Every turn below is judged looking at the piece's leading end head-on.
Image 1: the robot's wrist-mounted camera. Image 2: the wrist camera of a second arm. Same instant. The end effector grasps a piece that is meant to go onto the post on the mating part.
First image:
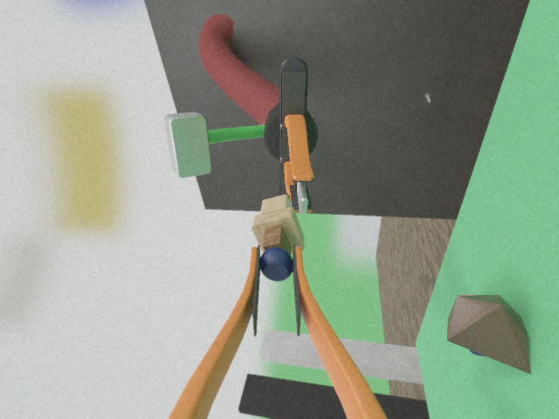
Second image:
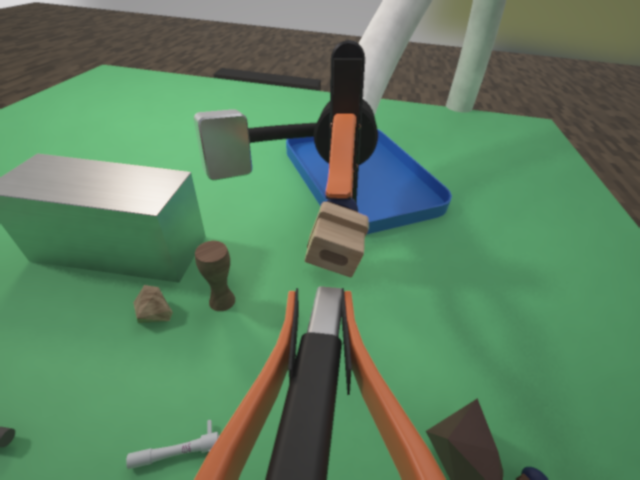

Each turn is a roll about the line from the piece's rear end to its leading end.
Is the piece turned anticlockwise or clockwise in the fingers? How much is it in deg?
18 degrees clockwise
